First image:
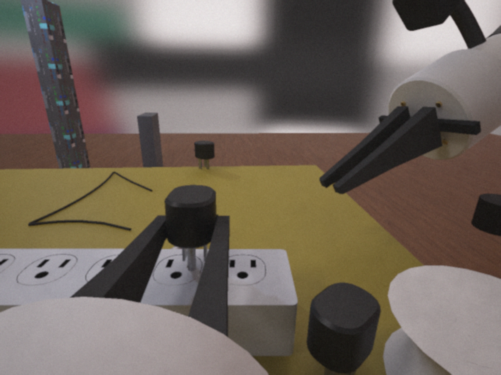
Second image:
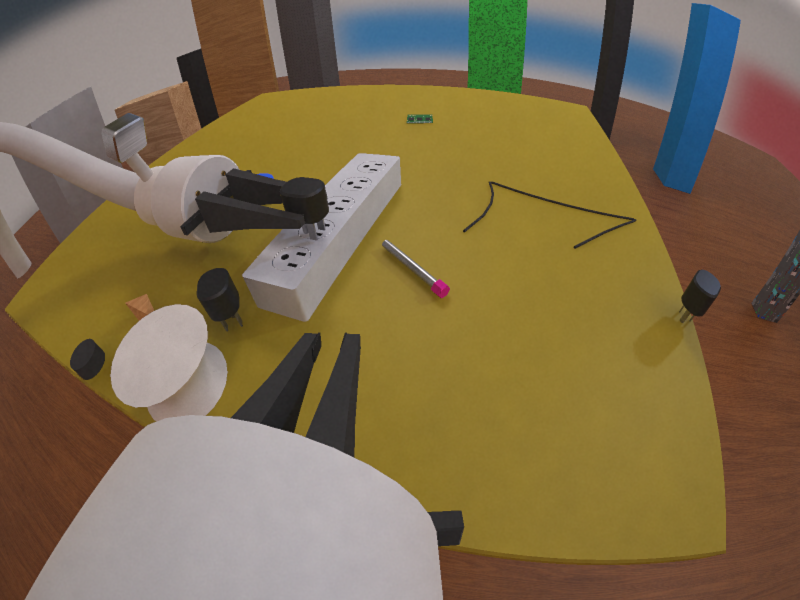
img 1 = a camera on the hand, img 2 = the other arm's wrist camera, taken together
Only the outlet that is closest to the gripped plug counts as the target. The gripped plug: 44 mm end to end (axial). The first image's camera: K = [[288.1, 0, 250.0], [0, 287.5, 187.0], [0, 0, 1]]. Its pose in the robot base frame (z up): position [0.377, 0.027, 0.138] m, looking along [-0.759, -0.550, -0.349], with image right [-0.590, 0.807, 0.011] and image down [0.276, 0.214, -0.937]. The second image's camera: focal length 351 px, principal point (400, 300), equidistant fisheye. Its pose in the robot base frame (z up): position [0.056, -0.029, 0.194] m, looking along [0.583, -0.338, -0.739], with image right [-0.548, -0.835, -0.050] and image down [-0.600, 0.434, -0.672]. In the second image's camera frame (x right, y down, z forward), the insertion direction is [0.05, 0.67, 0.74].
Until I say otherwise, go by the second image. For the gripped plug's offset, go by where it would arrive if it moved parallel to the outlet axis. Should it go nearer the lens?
No
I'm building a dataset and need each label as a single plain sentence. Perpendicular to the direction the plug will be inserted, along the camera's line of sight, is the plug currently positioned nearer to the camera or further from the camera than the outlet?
It is positioned nearer to the camera.
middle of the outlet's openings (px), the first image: (178, 268)
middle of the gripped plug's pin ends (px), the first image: (193, 263)
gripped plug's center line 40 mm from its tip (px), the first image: (191, 200)
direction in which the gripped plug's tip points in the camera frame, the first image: [-0.03, 0.95, 0.32]
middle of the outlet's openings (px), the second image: (315, 228)
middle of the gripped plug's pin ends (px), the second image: (312, 233)
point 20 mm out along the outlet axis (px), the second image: (310, 208)
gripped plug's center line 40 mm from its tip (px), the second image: (302, 190)
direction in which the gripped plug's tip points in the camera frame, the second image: [0.02, 0.65, 0.76]
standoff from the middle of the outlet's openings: 1.8 mm
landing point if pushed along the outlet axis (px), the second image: (313, 235)
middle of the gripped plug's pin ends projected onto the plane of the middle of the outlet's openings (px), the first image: (194, 266)
